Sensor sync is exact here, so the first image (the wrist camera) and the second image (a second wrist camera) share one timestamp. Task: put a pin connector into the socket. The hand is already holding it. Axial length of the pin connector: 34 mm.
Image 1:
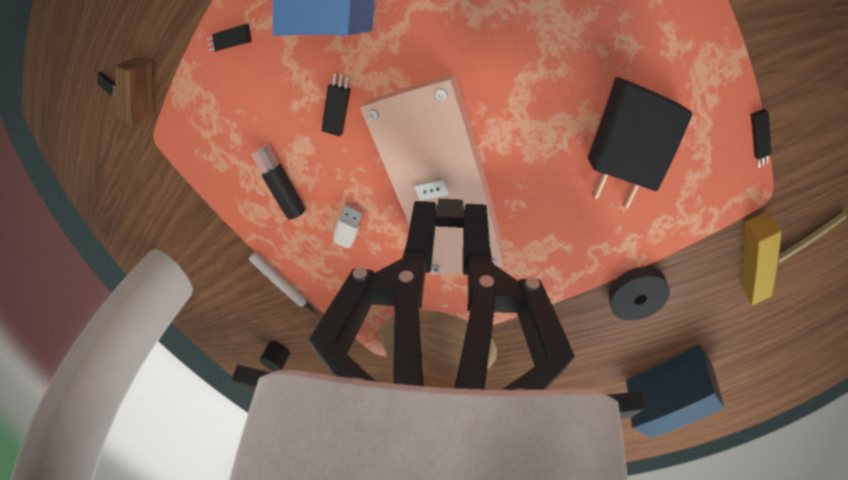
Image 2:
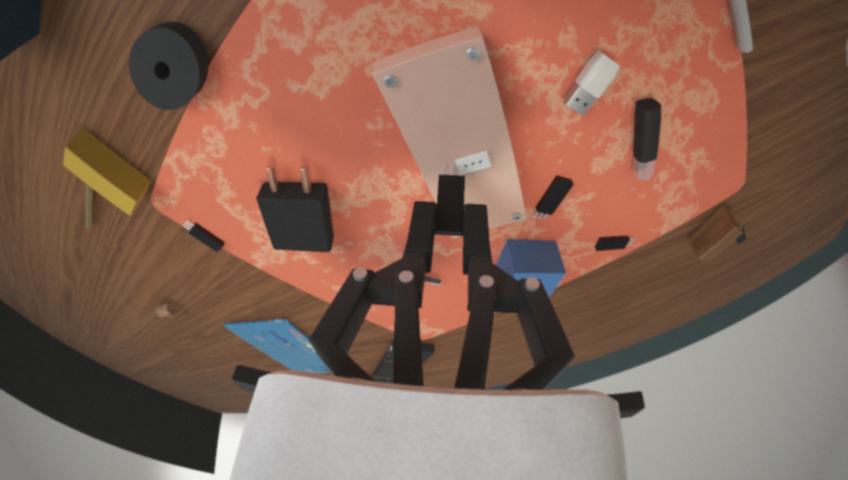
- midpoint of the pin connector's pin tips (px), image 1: [450, 199]
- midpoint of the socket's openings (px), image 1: [431, 190]
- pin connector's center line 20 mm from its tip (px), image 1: [450, 211]
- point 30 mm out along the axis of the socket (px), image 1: [417, 225]
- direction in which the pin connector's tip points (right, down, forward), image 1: [0.09, -0.37, 0.92]
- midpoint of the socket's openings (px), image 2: [473, 164]
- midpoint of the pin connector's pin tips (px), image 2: [452, 165]
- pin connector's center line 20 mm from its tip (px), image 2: [450, 204]
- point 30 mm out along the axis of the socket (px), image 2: [483, 209]
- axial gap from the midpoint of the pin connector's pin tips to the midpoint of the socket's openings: 3.3 mm
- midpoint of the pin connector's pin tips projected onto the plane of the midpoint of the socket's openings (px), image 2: [451, 161]
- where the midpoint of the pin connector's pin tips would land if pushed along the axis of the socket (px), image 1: [451, 196]
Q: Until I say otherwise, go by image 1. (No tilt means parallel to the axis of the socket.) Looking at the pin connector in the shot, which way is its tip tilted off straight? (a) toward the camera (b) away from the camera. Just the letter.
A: b
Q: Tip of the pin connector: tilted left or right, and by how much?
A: Left by 2°
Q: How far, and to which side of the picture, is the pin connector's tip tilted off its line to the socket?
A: 2° to the left
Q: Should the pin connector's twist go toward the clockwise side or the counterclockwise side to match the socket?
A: counterclockwise
